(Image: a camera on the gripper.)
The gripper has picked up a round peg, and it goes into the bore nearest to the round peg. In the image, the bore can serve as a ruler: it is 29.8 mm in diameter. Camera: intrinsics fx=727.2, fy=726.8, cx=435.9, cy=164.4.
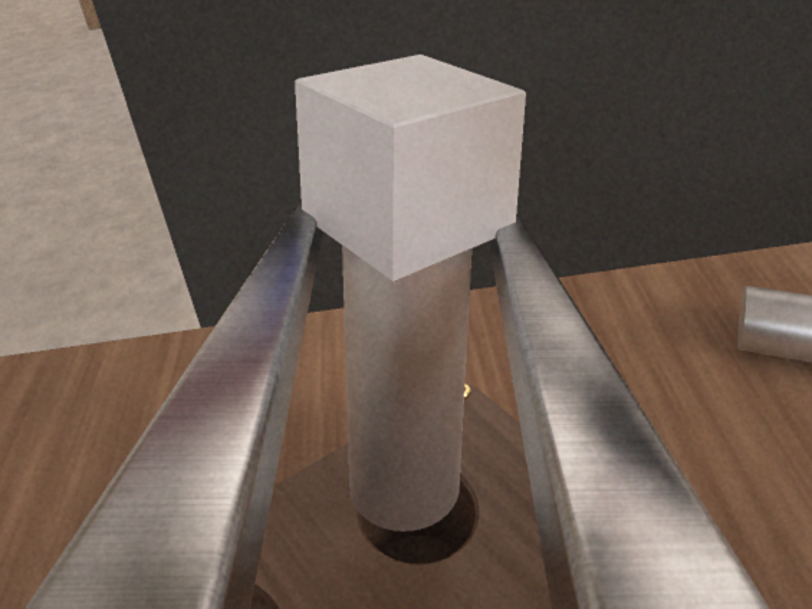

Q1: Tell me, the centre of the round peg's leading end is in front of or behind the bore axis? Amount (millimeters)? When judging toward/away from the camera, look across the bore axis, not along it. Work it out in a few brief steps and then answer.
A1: Tip at (404, 483), bore at (418, 508)
Gap along the axis ≈ 16.3 mm
Pushed straight in, it lands at (404, 529)
Its miss has a component of 21.7 px toward the viewer
Scale that way ≈ 3.43 px/mm
Offset = 21.7 / 3.43 = 6.3 mm
=> 6.3 mm in front
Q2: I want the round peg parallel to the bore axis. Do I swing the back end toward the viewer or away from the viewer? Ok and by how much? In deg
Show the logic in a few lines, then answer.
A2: If it were straight, the round peg would be seen about 40° from end-on
It's seen about 42° from end-on
Its back end leans 42 - 40 = 2° away from the viewer, so its tip points toward the viewer
=> 2° toward
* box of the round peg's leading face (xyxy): [349, 442, 459, 531]
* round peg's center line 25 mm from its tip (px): (405, 402)
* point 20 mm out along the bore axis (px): (419, 452)
